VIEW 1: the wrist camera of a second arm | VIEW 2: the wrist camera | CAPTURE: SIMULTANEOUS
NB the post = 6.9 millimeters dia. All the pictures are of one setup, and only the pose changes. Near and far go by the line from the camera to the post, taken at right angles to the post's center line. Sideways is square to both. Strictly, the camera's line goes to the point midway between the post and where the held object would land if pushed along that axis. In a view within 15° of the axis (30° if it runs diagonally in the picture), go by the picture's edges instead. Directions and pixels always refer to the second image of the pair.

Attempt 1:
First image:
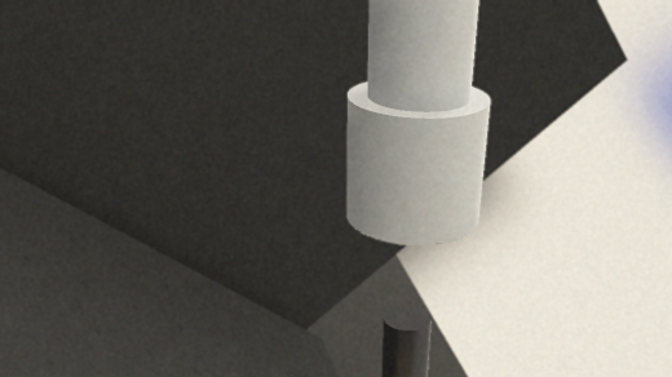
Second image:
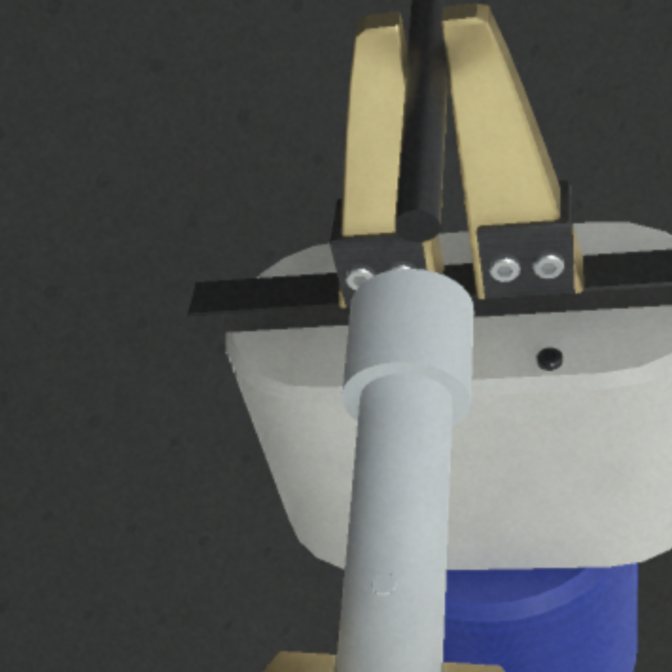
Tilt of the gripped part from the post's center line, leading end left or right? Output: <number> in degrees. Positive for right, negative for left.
0
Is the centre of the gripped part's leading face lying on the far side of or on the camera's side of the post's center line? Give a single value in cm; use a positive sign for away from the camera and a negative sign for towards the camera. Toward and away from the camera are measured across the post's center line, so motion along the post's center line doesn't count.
0.0
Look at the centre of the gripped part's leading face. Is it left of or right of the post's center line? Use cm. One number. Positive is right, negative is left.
0.0
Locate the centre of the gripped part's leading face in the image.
(412, 308)
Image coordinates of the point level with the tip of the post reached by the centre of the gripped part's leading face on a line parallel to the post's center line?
(417, 226)

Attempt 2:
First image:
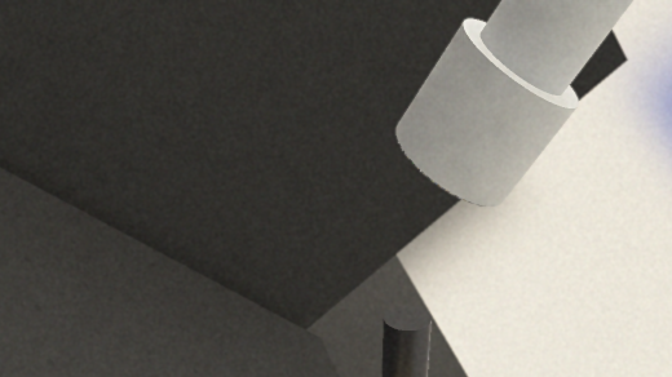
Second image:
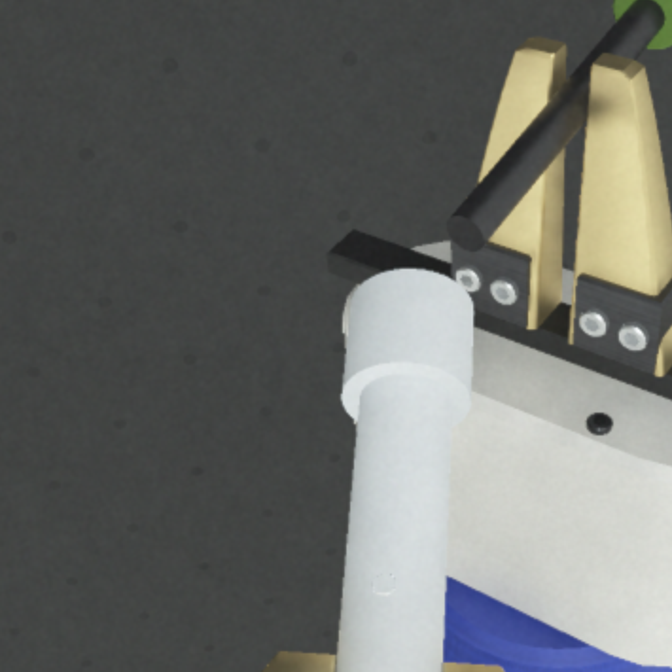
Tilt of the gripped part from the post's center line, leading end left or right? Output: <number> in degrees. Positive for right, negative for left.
-27
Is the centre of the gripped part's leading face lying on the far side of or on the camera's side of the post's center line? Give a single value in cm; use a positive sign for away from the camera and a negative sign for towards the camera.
-0.7
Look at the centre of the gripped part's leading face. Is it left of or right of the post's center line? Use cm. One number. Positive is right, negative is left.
+0.1
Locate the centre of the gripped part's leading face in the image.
(412, 308)
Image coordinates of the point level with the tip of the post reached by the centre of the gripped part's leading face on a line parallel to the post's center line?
(488, 215)
